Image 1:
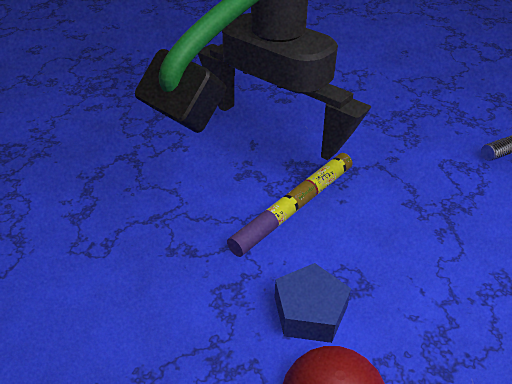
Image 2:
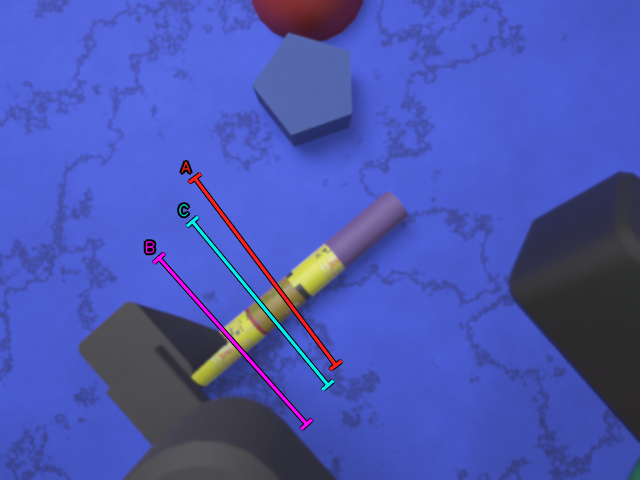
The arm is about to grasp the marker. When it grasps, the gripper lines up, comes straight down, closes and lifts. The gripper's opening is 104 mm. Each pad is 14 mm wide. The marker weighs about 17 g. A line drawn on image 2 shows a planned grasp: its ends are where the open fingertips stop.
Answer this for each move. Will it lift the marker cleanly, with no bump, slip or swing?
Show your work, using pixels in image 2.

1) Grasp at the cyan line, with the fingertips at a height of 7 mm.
Open fingertips: (192, 221) and (328, 385)
Way in: clear.
The fingers overlap it by 9 mm from their tips.
Width at the pads: 16 mm
Once gripped, the pads press on it head-on.
Weight: about 17 g
Center of mass: (288, 295), 13 mm horizontally from the middle of where it's gripped
The pads can hold that.
Answer: Yes.
